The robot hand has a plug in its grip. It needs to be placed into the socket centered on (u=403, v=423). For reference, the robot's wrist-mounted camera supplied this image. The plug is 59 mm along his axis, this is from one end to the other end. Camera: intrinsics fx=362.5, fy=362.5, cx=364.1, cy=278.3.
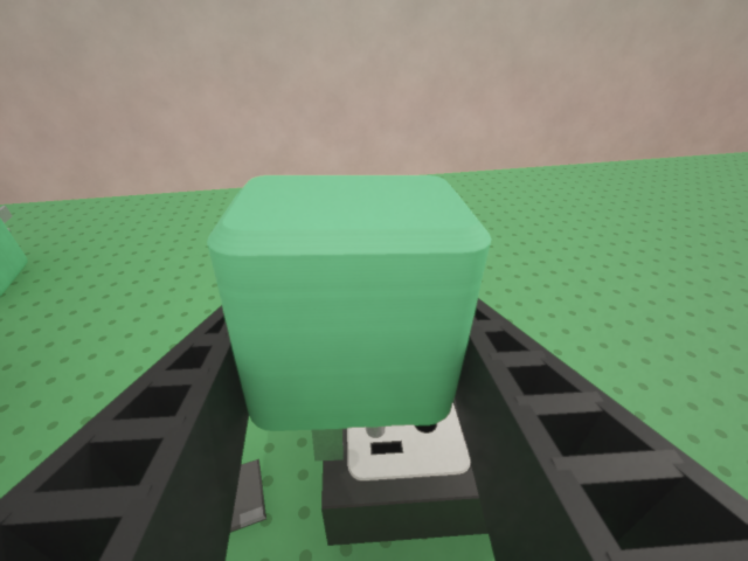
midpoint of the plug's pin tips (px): (350, 431)
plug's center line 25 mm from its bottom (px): (350, 356)
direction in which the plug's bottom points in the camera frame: [-0.02, 0.84, 0.54]
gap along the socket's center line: 6.7 mm
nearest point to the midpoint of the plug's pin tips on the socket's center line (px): (404, 408)
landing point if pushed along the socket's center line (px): (351, 446)

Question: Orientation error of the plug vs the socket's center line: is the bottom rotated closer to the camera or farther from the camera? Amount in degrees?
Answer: 3.0° closer

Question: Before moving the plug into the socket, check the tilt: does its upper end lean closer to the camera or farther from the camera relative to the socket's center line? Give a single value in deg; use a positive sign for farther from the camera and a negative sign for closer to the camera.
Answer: 3.0

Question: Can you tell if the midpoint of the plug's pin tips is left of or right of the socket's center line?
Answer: left

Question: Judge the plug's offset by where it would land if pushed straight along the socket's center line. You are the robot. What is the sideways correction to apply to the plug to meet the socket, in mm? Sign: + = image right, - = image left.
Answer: +13.1 mm

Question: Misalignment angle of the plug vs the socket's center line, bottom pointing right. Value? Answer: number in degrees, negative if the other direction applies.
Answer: -1.4

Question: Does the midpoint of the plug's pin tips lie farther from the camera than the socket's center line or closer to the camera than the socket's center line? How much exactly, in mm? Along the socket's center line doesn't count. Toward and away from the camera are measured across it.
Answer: 7.1 mm closer
